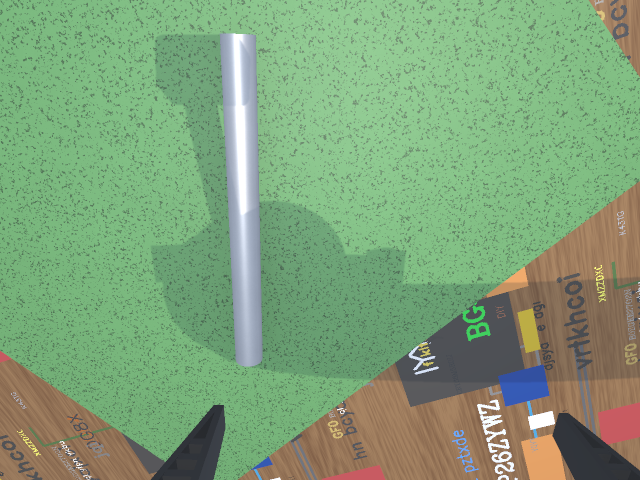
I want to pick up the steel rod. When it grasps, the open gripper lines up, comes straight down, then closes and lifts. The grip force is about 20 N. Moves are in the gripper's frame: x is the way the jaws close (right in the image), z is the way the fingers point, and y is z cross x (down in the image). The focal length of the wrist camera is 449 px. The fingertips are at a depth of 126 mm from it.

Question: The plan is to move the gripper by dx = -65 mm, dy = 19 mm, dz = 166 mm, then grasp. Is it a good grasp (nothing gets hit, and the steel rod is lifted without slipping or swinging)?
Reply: Yes.

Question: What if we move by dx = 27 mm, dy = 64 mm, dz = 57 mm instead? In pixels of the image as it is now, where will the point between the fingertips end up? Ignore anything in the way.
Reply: (422, 434)

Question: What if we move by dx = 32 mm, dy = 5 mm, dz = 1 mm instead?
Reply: (500, 434)

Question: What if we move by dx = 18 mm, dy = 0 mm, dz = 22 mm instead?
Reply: (437, 371)

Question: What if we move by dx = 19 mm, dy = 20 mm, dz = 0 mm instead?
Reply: (449, 473)

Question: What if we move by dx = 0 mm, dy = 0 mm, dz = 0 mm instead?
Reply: (389, 420)

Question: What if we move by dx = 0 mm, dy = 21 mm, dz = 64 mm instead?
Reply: (366, 346)

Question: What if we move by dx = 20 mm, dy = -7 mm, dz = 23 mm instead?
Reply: (444, 350)
